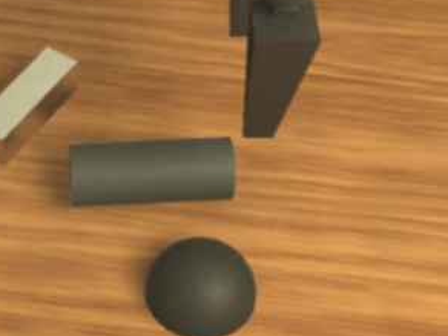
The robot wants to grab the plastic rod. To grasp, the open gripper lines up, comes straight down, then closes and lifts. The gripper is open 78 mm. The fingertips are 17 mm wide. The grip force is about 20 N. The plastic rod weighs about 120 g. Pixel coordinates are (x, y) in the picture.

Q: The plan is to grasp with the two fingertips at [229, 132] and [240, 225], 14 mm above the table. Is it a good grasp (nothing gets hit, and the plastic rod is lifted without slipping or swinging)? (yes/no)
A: yes
